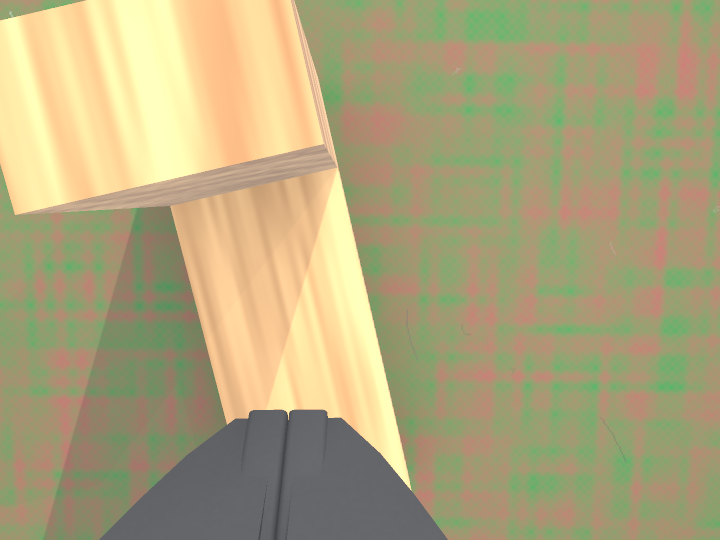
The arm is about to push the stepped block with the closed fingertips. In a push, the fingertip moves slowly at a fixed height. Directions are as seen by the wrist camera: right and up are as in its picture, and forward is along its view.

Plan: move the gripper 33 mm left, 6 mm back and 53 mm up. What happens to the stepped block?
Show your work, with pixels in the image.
The push goes from [291, 442] to [62, 91].
In the image, it goes mostly up.
The center of mass is at [253, 226]. Projected to the push's height, it's at [231, 233].
The push's line passes left of the center of mass.
Pushing up, left of the center of mass, turns it clockwise.
Answer: It slides, and turns clockwise by about 15° (seen from above).

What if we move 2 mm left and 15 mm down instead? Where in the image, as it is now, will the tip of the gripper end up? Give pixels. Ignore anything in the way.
[279, 539]

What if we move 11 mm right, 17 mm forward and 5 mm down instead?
[362, 442]
